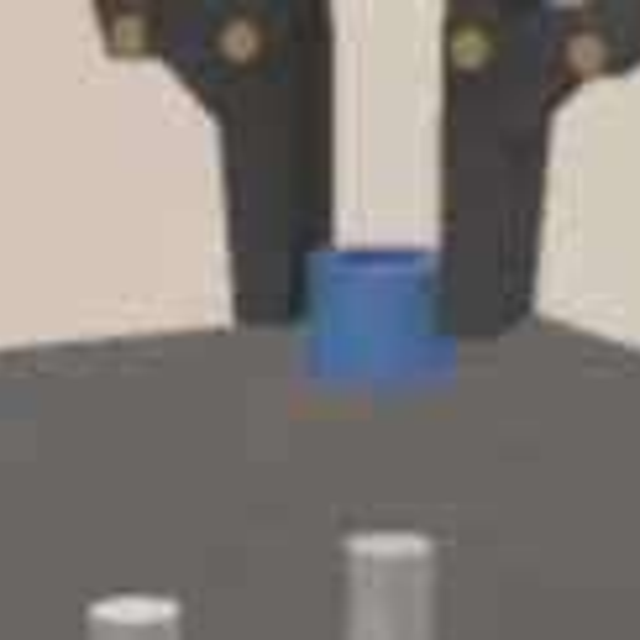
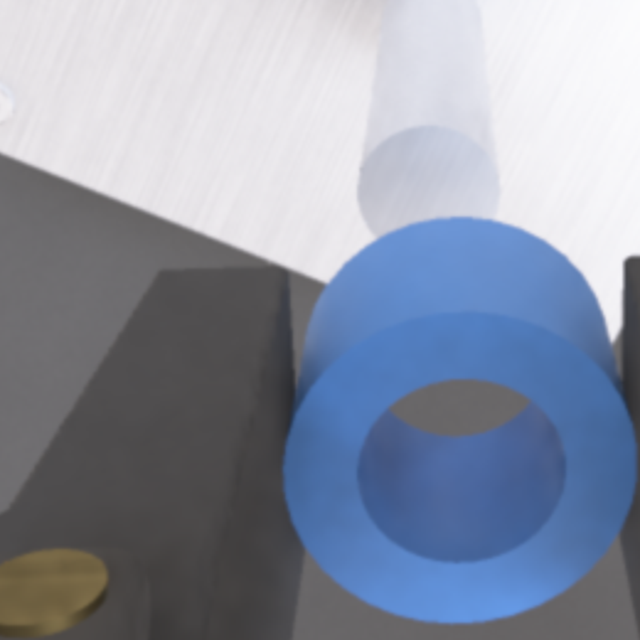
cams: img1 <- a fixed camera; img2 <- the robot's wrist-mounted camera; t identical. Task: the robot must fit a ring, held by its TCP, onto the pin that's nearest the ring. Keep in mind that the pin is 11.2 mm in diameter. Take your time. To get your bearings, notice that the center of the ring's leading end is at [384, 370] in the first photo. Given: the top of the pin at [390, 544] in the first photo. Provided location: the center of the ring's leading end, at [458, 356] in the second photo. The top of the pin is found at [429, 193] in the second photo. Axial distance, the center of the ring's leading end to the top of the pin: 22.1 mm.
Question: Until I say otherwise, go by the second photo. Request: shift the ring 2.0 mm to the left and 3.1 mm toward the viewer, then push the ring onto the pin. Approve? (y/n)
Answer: Yes. It's already straight, so go ahead.
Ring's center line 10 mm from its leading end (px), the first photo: [384, 292]
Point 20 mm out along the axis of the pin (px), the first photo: [391, 392]
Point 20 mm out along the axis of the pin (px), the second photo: [426, 299]
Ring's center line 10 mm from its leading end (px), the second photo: [461, 432]
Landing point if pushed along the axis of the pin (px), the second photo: [455, 230]
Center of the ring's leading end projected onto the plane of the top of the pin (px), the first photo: [383, 538]

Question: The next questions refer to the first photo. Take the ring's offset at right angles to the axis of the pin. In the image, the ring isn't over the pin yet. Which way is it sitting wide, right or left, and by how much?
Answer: Left, 0.9 mm
